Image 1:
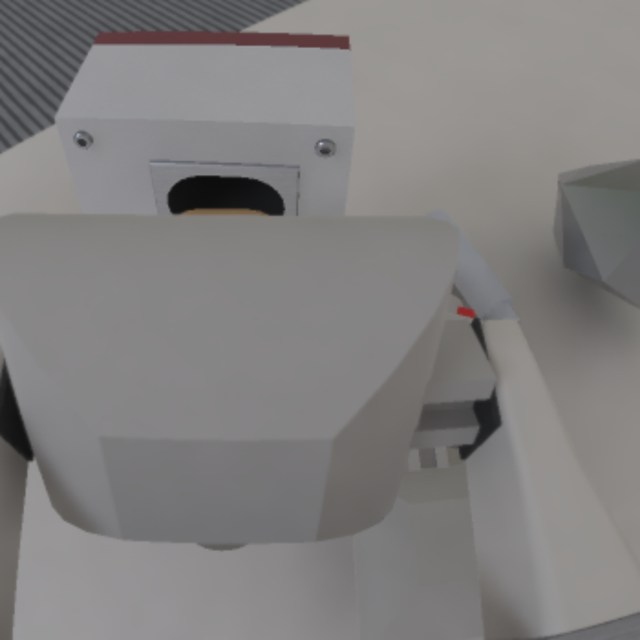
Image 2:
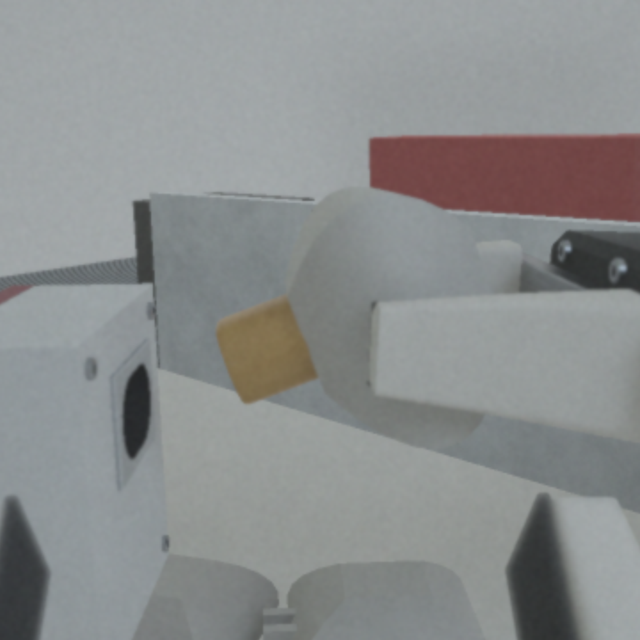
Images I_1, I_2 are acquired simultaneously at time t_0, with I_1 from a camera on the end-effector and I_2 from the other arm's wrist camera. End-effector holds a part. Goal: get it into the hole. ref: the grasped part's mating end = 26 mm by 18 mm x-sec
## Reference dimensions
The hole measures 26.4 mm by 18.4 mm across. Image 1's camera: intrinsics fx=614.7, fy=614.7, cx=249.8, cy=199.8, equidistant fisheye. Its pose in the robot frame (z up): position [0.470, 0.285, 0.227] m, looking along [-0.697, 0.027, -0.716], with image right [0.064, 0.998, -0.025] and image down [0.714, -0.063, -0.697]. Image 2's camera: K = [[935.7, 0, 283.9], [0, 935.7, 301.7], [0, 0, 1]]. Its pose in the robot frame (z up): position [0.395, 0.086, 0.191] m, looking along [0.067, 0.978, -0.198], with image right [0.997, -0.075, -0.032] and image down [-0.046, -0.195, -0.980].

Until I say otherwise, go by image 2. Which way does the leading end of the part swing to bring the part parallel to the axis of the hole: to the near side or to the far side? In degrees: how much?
1 degree to the far side
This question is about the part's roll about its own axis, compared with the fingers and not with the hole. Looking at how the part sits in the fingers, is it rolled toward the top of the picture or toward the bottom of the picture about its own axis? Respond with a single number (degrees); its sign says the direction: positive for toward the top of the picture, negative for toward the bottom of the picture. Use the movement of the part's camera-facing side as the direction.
1
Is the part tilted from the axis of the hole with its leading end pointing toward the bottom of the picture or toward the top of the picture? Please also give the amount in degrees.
20 degrees down
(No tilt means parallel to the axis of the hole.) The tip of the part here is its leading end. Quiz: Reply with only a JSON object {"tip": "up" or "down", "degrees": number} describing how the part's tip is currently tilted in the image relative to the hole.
{"tip": "down", "degrees": 20}
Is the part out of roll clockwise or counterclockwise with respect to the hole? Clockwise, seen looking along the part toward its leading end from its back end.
Clockwise
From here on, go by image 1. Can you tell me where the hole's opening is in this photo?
[225, 206]
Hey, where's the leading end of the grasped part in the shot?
[223, 249]
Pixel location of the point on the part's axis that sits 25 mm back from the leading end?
[221, 334]
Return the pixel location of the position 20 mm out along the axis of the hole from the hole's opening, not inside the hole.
[214, 278]
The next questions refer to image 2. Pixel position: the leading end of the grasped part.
[231, 362]
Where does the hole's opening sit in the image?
[137, 410]
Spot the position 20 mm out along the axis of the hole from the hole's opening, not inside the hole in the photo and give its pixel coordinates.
[228, 409]
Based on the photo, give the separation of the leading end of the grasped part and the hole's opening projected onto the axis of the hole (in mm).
21
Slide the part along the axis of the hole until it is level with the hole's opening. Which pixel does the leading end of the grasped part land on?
[137, 363]
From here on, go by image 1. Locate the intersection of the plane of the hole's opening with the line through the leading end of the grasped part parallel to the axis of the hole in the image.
[235, 174]
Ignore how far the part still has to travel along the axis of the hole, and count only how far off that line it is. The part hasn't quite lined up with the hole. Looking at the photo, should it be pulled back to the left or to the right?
It should be pulled back to the left.
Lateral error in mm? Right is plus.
1 mm
